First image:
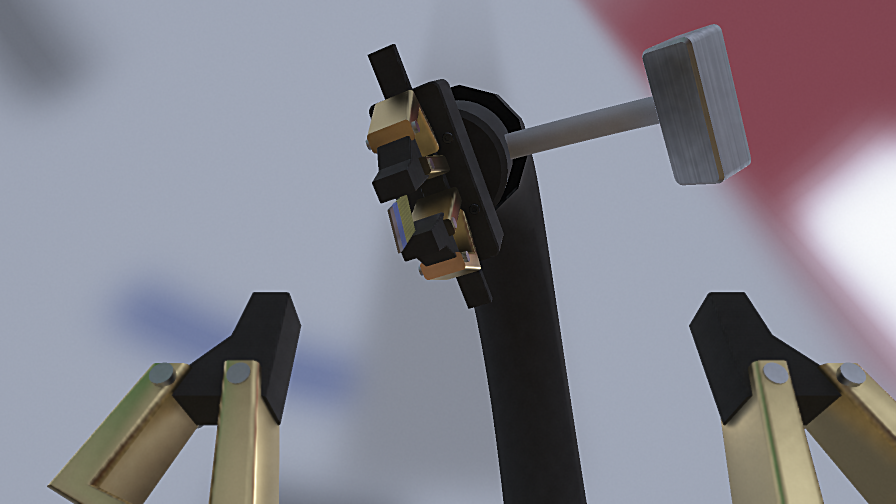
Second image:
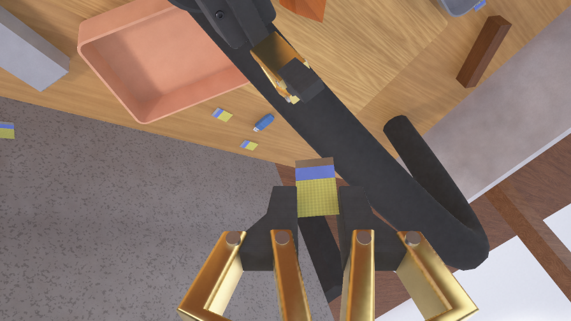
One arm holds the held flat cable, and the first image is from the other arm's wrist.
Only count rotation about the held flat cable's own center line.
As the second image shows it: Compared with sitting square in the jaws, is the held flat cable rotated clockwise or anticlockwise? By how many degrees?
Anticlockwise, 9 degrees
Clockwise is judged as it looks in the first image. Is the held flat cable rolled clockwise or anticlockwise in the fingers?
Clockwise
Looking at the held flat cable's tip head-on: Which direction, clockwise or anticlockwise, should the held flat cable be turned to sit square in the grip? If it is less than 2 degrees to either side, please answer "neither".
Anticlockwise
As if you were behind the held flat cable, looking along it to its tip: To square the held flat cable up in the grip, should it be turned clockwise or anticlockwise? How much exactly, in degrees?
Clockwise, 9 degrees
